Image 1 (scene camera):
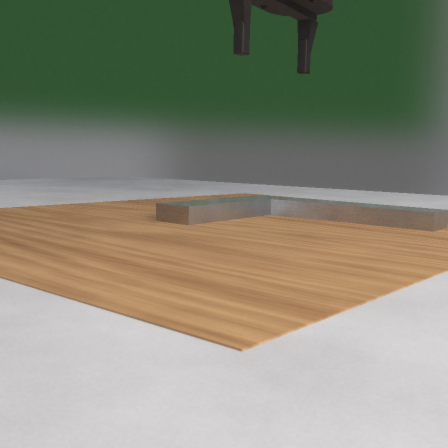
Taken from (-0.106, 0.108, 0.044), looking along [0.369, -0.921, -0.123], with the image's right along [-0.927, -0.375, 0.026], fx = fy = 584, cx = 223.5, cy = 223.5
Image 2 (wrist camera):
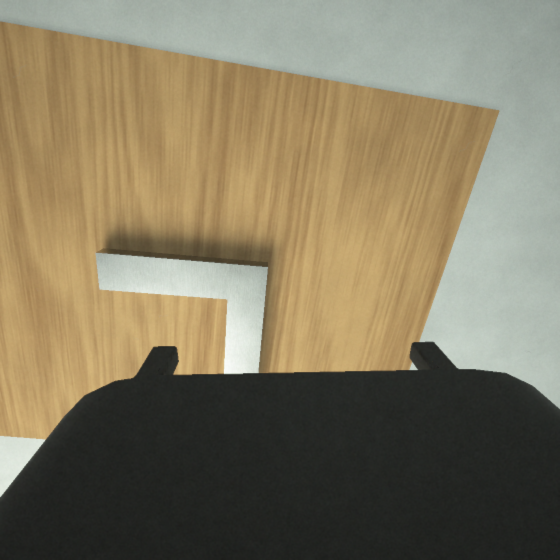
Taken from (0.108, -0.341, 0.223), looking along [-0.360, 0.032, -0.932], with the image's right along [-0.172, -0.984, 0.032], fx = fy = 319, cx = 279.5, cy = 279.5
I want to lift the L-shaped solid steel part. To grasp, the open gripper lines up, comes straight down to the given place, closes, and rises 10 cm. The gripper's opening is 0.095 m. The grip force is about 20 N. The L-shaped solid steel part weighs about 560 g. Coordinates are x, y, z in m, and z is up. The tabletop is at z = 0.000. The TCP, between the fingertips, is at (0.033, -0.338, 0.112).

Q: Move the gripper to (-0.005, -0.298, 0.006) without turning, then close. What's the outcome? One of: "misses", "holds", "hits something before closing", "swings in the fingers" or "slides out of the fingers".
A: holds

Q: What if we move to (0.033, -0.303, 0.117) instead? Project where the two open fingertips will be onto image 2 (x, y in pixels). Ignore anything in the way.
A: (89, 376) and (329, 371)

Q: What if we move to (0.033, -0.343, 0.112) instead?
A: (192, 351) and (423, 347)

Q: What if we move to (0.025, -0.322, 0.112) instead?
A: (147, 375) and (373, 371)

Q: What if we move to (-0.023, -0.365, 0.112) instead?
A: (270, 444) and (470, 439)

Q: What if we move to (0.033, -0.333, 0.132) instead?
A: (149, 389) and (419, 383)

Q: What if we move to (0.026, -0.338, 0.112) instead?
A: (183, 367) and (410, 363)

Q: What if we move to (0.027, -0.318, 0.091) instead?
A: (152, 345) and (351, 342)

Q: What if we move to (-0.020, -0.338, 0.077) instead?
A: (221, 394) and (386, 390)
